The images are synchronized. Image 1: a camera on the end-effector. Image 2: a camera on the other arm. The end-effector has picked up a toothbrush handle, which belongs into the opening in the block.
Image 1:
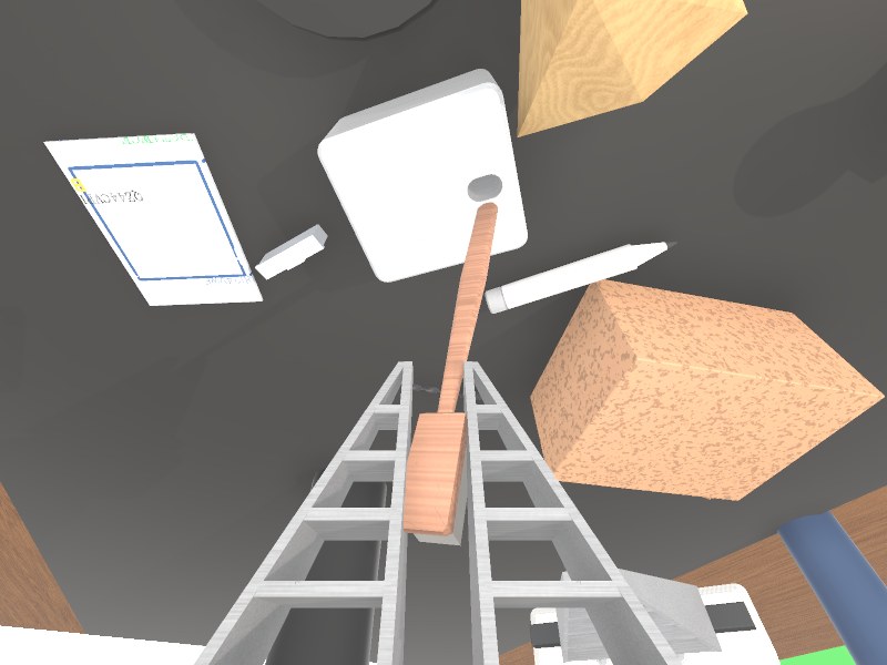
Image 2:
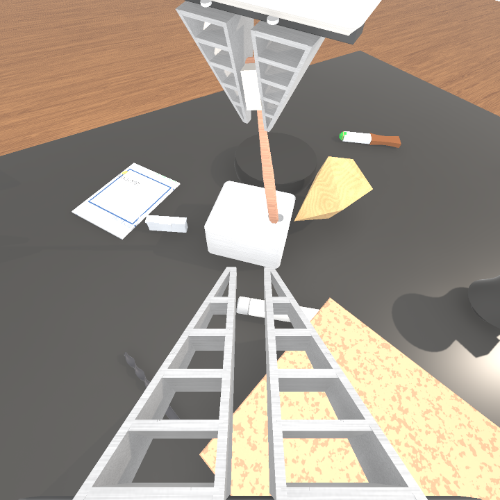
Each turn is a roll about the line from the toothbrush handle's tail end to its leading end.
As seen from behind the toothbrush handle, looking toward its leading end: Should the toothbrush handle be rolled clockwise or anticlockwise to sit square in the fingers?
Clockwise
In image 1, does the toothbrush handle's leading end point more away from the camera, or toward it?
Away
